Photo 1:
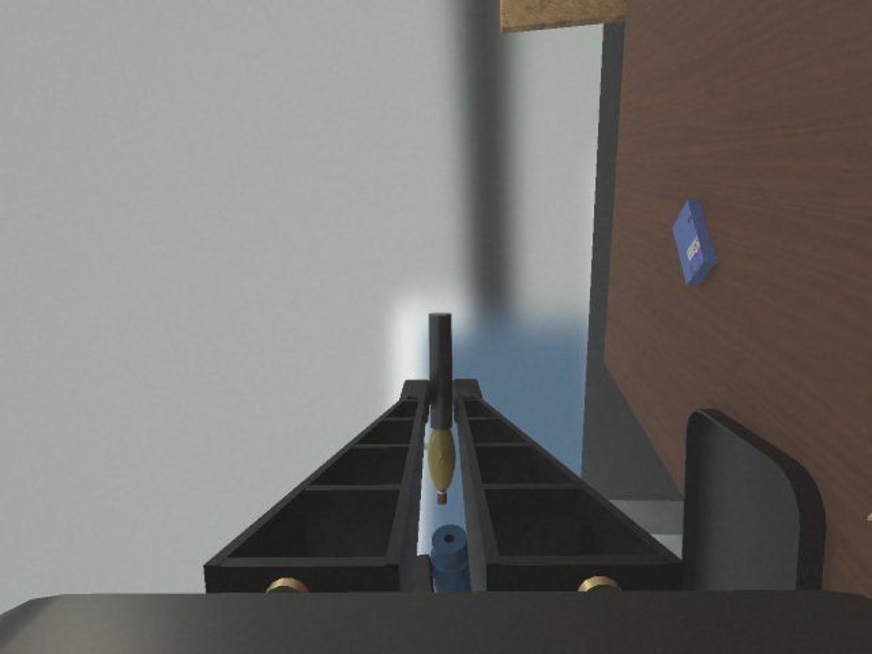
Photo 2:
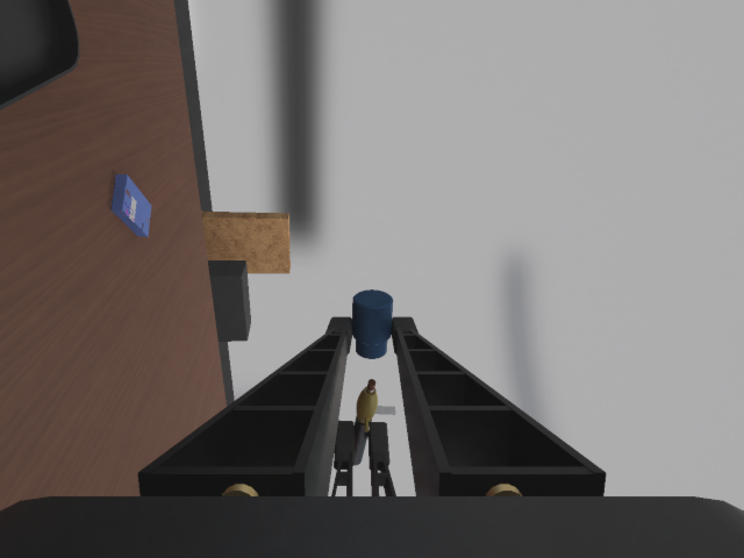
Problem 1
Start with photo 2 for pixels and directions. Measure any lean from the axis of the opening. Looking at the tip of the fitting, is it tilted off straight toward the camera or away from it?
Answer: Toward
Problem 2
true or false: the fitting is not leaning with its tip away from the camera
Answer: true
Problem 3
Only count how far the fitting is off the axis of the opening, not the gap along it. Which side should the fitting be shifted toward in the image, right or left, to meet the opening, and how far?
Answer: Left, 0.9 mm
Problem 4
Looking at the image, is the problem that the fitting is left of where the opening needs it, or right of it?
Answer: It's right of it.
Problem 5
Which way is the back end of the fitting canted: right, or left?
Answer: It's canted left.
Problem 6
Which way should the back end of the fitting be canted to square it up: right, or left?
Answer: It should be canted right.
